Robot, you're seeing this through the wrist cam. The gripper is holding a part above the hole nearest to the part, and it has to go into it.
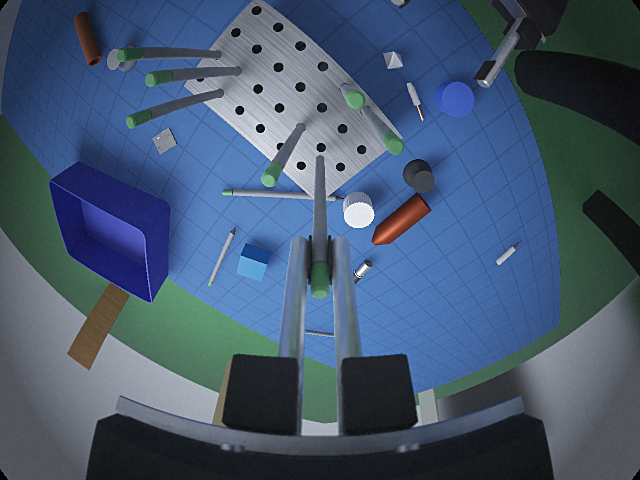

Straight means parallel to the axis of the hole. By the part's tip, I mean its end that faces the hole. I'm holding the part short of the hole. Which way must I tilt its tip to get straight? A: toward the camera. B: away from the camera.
B
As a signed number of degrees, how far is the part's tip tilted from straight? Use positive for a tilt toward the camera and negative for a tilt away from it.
+1.6°
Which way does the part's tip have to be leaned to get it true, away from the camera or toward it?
Away
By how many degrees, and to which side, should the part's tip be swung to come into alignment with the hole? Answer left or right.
3.5 degrees, right
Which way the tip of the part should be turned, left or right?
It should be turned to the right.
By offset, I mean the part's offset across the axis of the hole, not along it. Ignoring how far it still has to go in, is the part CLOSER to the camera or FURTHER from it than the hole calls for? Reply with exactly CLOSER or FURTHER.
FURTHER
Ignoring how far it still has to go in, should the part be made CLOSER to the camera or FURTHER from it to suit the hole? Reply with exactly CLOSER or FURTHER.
CLOSER
